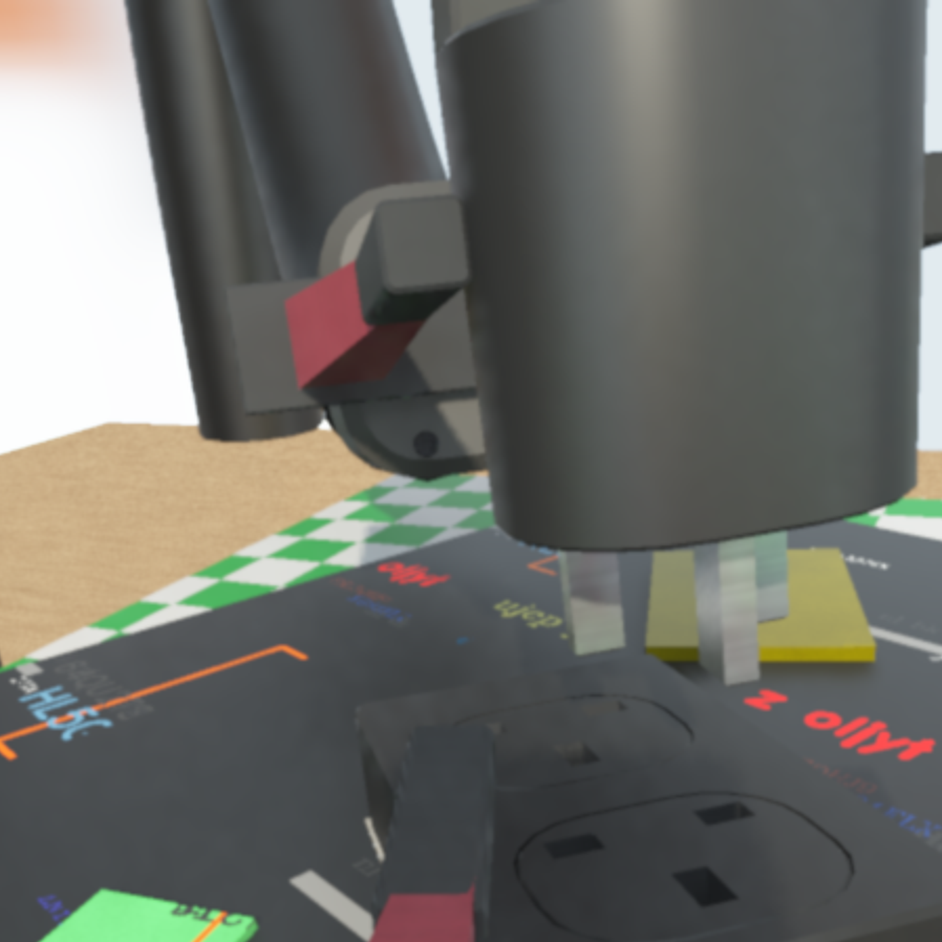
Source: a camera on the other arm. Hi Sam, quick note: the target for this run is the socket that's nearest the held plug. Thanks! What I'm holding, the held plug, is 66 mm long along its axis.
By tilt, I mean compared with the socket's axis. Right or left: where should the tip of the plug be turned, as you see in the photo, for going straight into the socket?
left
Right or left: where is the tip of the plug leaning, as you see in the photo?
right
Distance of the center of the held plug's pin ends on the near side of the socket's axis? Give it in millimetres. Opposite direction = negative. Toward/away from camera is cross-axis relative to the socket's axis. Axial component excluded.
-2.6
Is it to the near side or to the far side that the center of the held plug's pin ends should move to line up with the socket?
near side
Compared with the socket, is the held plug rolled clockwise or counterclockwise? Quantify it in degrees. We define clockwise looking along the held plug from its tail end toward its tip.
5 degrees clockwise
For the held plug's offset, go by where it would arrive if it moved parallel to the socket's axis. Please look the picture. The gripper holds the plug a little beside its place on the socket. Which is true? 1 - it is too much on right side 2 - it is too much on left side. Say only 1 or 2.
1
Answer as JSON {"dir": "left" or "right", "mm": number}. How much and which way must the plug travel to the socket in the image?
{"dir": "left", "mm": 3.9}
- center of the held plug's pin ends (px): (705, 656)
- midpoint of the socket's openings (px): (679, 859)
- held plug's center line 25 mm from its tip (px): (693, 445)
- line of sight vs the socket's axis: 61 degrees
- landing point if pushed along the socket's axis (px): (709, 849)
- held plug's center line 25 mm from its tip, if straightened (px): (701, 444)
